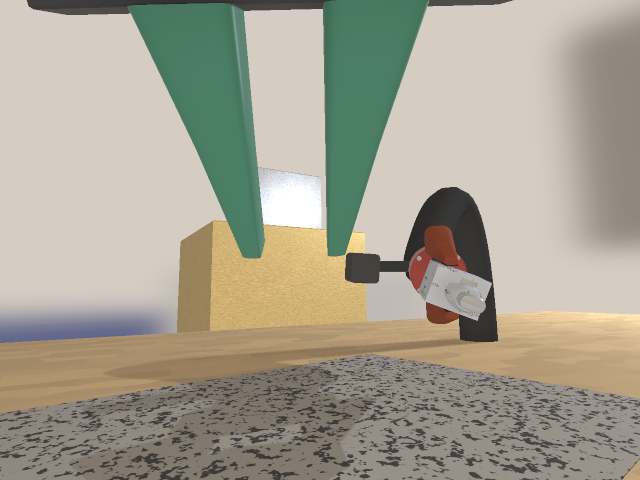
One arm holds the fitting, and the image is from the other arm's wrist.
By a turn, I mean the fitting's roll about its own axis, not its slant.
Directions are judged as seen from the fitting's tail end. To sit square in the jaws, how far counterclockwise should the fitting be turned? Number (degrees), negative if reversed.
-21

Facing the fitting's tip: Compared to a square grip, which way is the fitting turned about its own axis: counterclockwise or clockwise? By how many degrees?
21° clockwise

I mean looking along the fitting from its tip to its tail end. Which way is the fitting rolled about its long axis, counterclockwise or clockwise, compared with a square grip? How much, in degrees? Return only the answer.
21° clockwise

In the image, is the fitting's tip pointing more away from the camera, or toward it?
Toward
